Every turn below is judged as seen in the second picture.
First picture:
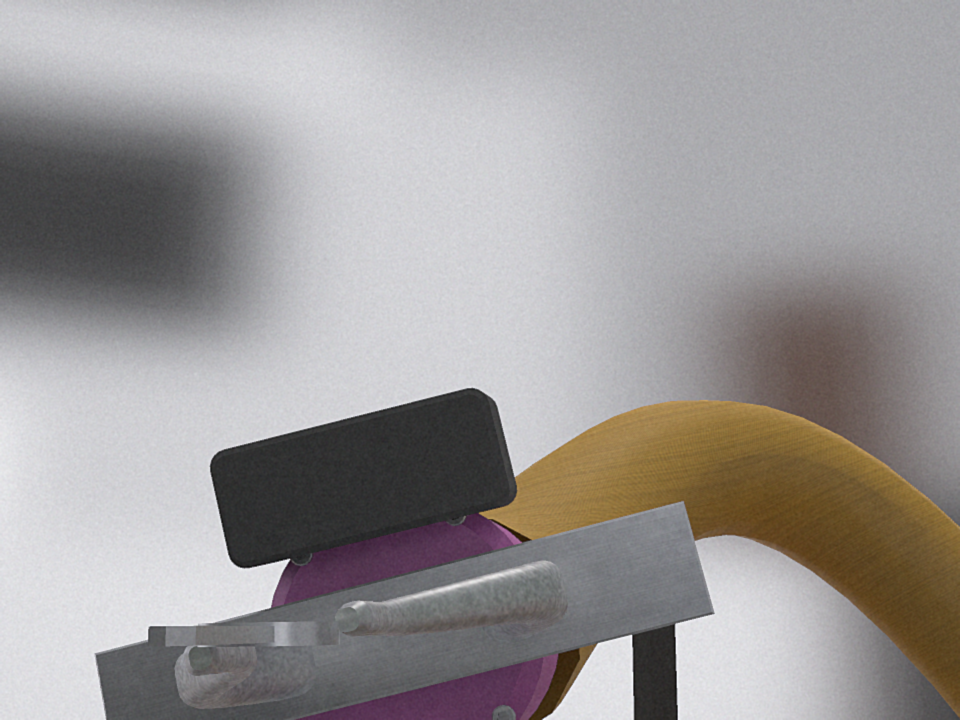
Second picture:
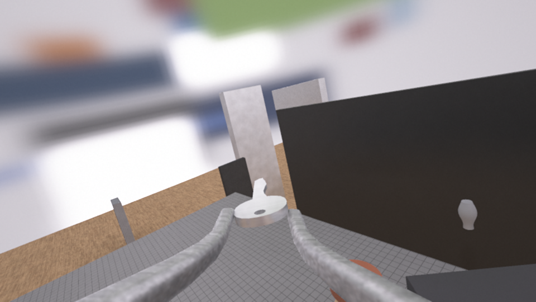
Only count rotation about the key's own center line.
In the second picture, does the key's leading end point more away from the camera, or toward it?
Away
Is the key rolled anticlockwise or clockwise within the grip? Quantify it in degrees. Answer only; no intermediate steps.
Anticlockwise, 13.1°
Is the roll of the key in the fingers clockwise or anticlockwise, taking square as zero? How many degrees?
Anticlockwise, 13.1°
